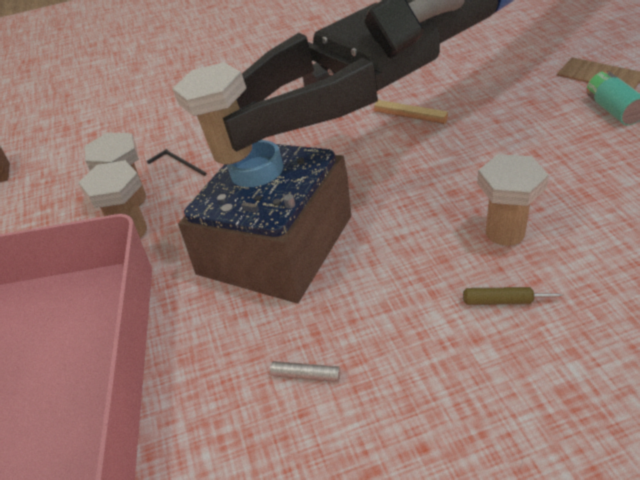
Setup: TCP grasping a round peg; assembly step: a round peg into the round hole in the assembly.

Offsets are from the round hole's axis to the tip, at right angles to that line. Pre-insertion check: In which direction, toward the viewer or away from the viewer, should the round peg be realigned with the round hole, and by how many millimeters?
Away from the viewer, 5 mm
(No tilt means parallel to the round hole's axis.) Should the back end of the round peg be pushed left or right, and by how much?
Right, 1.9°
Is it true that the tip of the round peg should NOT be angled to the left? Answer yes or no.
no
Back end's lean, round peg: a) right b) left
b
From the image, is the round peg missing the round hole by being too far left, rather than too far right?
Yes
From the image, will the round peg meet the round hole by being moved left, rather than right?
No
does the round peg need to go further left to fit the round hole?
no
